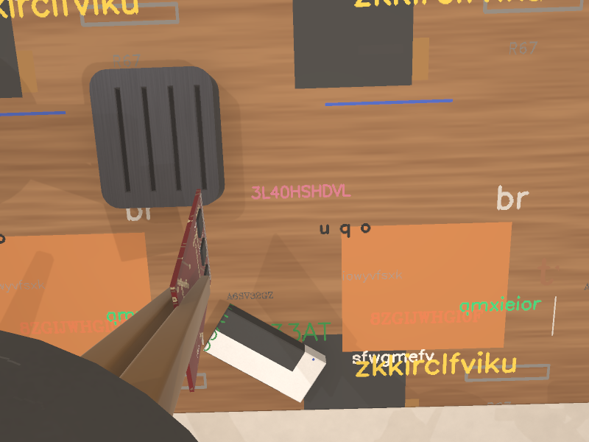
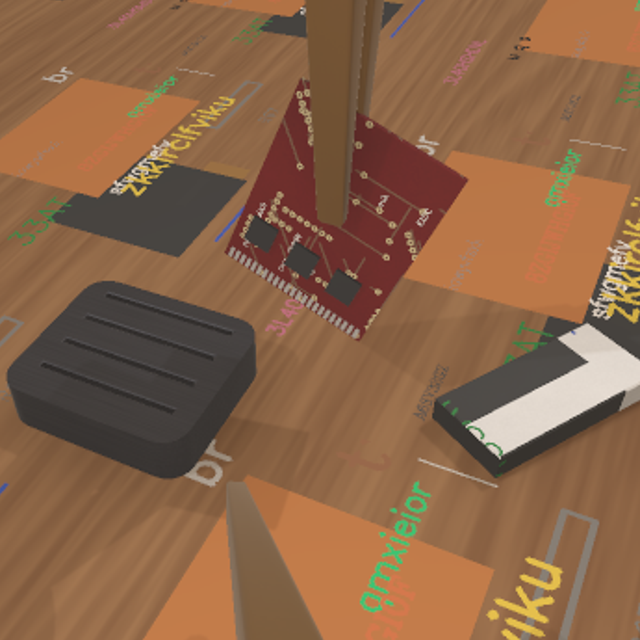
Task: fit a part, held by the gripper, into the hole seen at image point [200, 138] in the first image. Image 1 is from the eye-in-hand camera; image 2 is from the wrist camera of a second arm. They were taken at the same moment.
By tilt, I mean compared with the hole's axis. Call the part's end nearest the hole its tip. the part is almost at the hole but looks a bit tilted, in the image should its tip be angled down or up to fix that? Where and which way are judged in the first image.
its tip should be angled down.
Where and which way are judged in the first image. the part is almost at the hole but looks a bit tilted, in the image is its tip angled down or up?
its tip is angled up.
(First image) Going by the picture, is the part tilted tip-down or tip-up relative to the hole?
tip-up
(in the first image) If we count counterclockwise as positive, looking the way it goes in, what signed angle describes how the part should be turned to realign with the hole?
2°
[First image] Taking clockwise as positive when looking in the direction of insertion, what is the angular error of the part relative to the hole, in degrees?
2°
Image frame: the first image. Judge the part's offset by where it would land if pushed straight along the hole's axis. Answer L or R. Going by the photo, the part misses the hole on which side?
R
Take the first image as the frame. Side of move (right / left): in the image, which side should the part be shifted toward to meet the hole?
Left
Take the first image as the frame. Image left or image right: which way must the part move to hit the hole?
Image left
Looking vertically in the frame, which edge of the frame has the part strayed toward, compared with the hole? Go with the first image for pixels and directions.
The bottom edge
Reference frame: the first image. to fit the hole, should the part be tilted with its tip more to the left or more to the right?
right
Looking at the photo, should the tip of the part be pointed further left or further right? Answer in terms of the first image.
It should be pointed further right.
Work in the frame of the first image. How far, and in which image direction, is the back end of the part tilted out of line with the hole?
5° to the right
